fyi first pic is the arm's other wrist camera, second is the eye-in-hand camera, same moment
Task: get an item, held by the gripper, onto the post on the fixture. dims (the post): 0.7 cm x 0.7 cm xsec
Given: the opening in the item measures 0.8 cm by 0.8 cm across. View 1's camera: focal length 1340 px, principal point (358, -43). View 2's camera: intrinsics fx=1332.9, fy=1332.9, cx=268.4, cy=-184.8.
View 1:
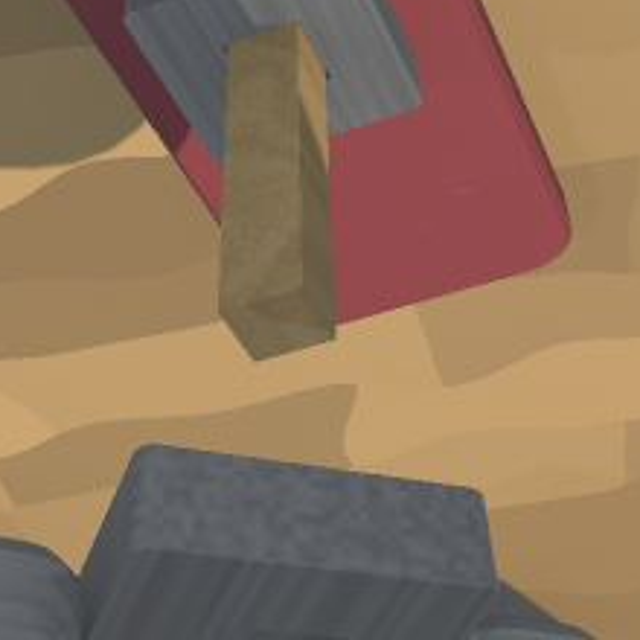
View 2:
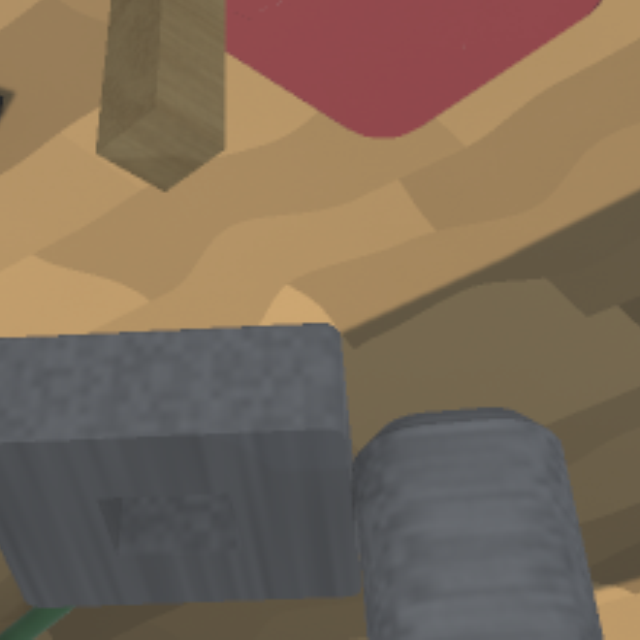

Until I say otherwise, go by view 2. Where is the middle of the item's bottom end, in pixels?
(177, 421)
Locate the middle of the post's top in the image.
(160, 151)
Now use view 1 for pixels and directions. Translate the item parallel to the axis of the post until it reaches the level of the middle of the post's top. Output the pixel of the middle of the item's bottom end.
(265, 305)
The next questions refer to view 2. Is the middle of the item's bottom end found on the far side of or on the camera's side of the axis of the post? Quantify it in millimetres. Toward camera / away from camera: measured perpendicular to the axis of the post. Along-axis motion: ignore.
far side, 1.8 mm
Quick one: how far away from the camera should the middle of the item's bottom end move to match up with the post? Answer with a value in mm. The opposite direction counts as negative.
-1.8
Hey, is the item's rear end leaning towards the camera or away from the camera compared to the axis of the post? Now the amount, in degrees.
away, 2°
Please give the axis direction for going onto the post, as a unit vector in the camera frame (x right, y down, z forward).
[-0.02, -0.60, 0.80]
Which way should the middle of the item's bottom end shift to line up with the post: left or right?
left
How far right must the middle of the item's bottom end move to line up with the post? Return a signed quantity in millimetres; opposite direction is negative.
-2.0
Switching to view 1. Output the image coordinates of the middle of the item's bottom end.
(262, 561)
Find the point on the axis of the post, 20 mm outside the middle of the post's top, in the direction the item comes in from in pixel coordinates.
(278, 577)
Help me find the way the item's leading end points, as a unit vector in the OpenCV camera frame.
[-0.08, -0.59, 0.80]
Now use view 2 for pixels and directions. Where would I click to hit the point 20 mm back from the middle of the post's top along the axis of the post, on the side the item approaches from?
(147, 401)
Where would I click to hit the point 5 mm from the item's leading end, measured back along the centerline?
(173, 499)
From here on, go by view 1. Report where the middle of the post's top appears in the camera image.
(277, 326)
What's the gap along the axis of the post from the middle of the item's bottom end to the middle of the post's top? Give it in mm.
20.3 mm
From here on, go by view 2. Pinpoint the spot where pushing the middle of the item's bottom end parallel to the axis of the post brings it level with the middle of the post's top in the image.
(186, 167)
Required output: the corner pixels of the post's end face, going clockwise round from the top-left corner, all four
(95, 153), (155, 108), (225, 149), (164, 192)
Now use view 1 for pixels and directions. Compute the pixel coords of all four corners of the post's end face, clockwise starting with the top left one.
(217, 311), (302, 287), (336, 339), (254, 362)
